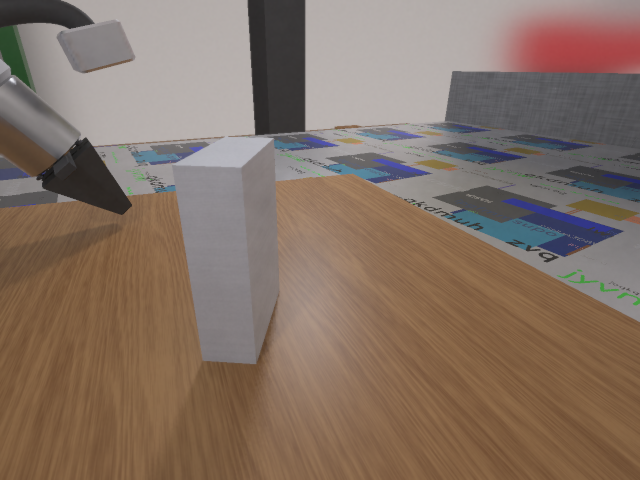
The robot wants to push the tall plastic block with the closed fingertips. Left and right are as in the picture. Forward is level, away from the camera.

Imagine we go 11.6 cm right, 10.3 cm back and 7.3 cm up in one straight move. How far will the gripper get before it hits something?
About 14.9 cm
